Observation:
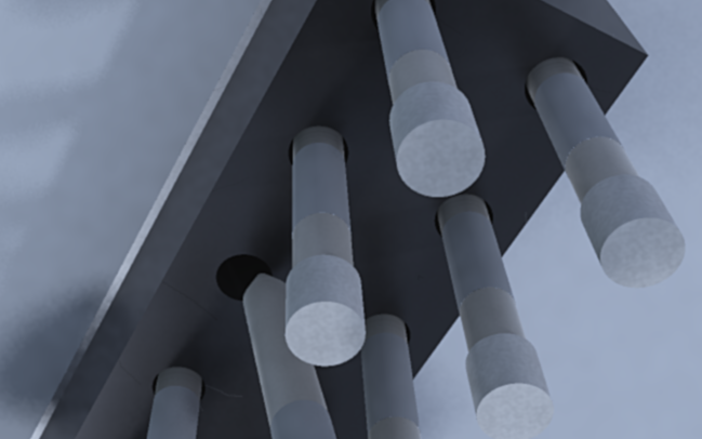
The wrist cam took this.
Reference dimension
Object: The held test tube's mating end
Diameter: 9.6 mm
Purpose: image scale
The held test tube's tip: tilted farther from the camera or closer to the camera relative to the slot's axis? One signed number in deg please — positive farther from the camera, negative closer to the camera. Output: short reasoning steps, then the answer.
If it were straight, the held test tube would be seen about 35° from end-on
It's seen about 29° from end-on
Its rear end leans 35 - 29 = 6° closer to the camera, so its tip points farther from the camera
So: 6
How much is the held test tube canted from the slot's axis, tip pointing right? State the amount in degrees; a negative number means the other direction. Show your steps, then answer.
Tip at (262, 278)
30 mm back along its center line: (283, 359)
If it were straight, that would be at (257, 376)
The difference has a component of 25.0 px right
At about 5.67 px/mm, that's 25.0 / 5.67 = 4.4 mm
Its rear end leans asin(4.4 / 30) = 8° that way, so its tip points left
So: -8
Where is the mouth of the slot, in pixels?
(244, 277)
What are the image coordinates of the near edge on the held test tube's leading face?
(262, 273)
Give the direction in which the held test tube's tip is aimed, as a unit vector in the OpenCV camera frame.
[-0.15, -0.37, 0.92]
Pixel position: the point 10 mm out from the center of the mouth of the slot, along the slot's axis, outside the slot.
(241, 307)
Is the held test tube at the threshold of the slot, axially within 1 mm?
yes
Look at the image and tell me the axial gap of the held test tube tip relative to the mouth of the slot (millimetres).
0.4
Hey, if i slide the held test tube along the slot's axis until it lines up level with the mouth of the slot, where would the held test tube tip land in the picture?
(262, 277)
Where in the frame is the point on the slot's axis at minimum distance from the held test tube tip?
(244, 279)
